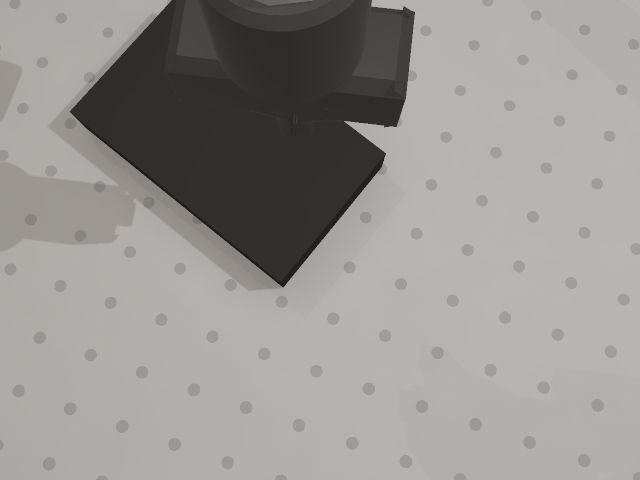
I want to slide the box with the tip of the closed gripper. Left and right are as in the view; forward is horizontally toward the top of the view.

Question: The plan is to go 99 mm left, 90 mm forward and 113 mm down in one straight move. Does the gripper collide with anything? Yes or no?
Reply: No
